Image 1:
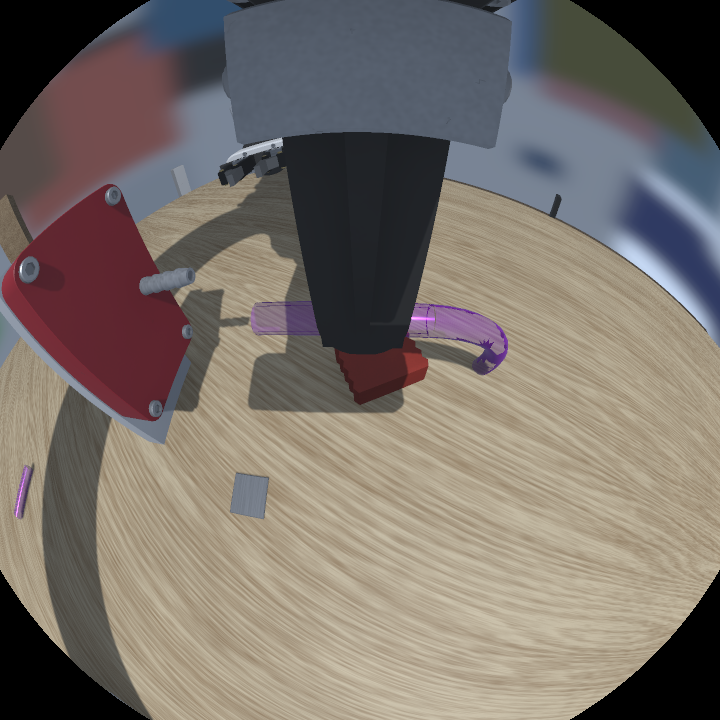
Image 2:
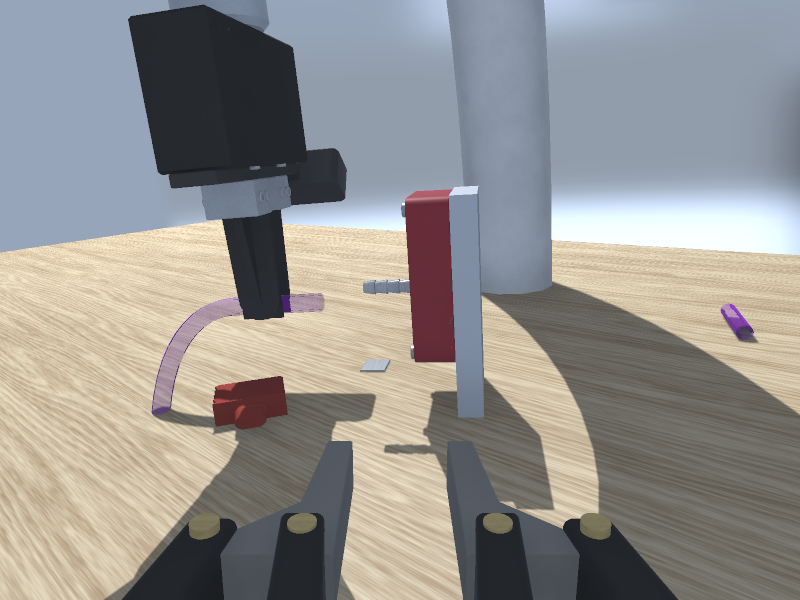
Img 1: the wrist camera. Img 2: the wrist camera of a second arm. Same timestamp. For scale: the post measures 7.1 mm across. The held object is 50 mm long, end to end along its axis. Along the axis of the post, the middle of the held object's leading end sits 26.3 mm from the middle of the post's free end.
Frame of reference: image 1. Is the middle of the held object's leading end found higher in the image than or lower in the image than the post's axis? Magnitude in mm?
16.3 mm lower

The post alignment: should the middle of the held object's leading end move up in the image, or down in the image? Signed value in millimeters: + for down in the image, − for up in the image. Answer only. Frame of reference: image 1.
-16.3

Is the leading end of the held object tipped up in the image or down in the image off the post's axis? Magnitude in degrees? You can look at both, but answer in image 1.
2.3 degrees up

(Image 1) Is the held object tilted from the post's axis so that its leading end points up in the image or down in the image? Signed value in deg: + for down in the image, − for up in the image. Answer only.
-2.3

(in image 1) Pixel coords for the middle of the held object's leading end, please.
(256, 318)

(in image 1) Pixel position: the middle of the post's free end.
(190, 275)

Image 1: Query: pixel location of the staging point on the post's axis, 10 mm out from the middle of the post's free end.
(214, 271)

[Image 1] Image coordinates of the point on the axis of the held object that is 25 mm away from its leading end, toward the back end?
(340, 318)

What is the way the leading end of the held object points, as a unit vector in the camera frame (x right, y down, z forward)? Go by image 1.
[-1.00, -0.02, 0.01]

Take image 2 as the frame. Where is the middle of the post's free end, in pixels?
(364, 287)

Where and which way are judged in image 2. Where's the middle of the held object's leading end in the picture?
(321, 302)

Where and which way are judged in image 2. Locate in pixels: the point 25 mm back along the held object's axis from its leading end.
(277, 304)

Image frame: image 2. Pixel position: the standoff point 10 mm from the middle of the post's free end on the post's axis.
(344, 287)

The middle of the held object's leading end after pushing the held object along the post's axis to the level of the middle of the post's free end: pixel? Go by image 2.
(370, 300)

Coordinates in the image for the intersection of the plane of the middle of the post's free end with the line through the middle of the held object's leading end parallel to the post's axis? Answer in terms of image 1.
(188, 324)
